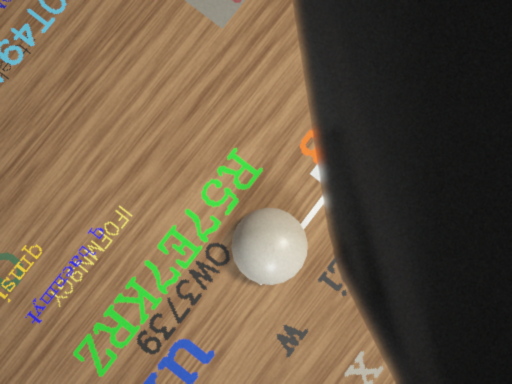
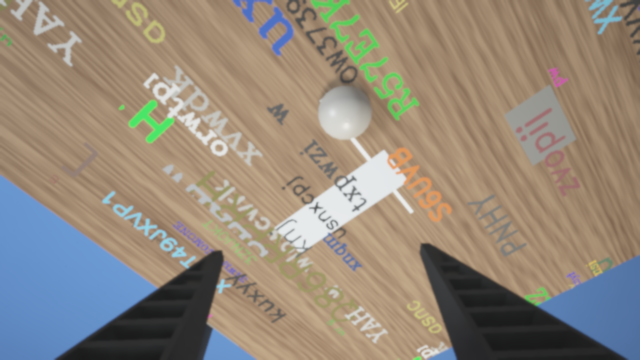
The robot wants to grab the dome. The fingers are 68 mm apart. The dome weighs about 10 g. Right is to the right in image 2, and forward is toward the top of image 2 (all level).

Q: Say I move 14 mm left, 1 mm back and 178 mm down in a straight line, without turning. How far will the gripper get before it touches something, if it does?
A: About 137 mm
